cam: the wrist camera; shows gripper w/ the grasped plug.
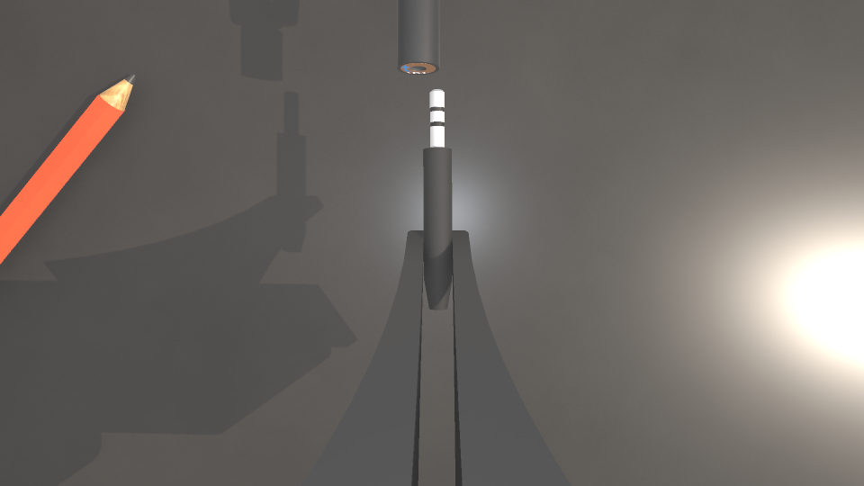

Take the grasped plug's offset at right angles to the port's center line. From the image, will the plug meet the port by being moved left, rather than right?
Yes
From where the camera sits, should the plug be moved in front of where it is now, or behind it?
in front
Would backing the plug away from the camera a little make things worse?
Yes
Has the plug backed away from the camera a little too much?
Yes
